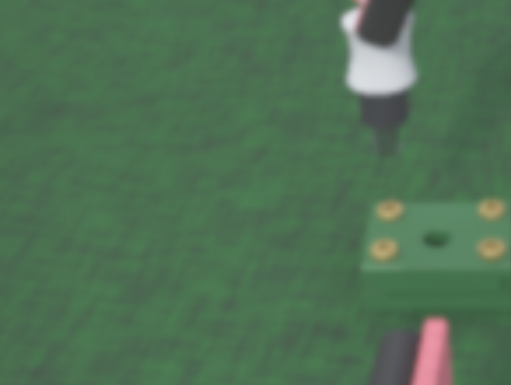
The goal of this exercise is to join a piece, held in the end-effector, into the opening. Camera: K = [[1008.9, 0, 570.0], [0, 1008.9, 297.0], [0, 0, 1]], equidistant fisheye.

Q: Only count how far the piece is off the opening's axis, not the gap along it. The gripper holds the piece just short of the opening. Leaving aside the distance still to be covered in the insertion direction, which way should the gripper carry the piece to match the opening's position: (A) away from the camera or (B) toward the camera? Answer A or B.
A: B

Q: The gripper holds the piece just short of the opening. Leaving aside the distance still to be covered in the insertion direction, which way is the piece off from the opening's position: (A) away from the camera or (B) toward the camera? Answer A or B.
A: A

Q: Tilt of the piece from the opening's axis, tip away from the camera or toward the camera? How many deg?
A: 0.0°
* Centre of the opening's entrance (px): (437, 238)
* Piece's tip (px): (387, 151)
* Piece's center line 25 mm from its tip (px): (380, 57)
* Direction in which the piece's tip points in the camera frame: [-0.03, 0.77, 0.63]
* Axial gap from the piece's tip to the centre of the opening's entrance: 2.4 cm
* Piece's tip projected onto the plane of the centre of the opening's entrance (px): (394, 234)
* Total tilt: 0.0°
